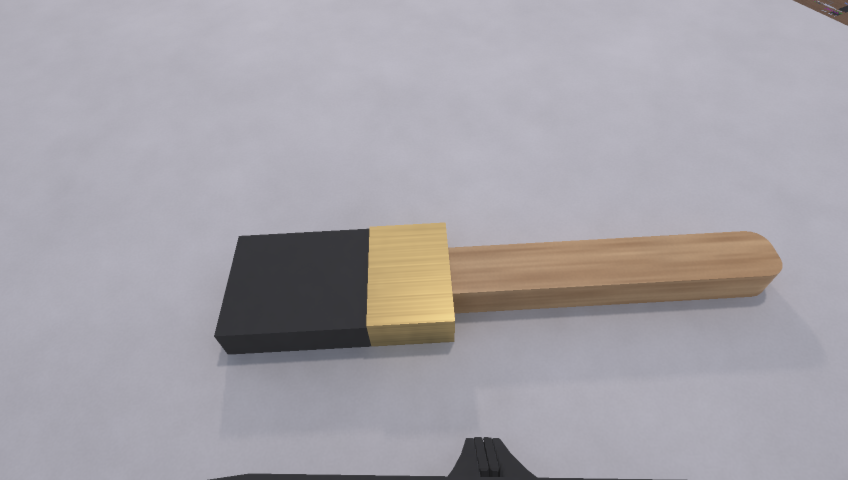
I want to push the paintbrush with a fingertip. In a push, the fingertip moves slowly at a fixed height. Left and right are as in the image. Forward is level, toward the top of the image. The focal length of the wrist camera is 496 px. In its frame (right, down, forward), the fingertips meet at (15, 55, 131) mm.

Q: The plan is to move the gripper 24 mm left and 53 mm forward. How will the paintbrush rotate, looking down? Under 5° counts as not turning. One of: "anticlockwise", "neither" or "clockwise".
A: clockwise
